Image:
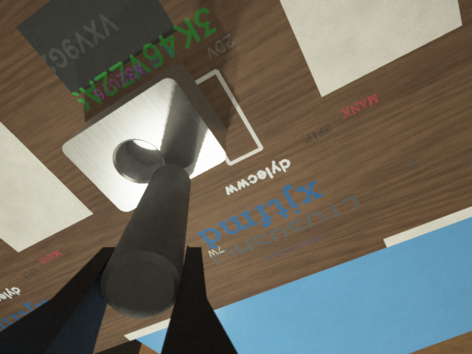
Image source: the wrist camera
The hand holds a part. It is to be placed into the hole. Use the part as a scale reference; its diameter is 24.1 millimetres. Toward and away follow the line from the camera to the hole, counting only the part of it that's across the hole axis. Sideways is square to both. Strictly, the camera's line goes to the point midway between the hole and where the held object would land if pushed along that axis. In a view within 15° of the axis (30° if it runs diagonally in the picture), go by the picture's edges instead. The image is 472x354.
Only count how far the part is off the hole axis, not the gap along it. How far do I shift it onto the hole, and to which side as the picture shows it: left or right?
22.6 mm to the left
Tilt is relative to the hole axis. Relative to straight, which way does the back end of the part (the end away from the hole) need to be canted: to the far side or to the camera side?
Far side
